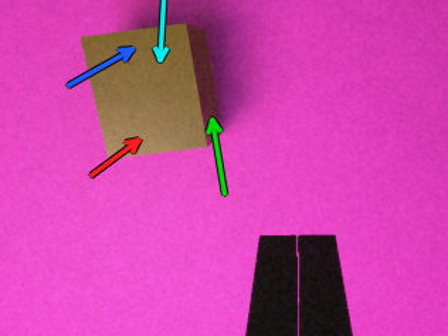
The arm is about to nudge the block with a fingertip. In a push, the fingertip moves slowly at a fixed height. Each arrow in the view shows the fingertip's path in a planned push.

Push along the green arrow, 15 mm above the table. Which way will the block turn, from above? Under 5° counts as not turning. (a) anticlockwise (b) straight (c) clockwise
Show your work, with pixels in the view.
The push goes from (224, 193) to (212, 120).
In the view, it goes mostly up.
The center of mass is at (159, 90).
The push's line passes right of the center of mass.
Pushing up, right of the center of mass, turns it counterclockwise.
Answer: a
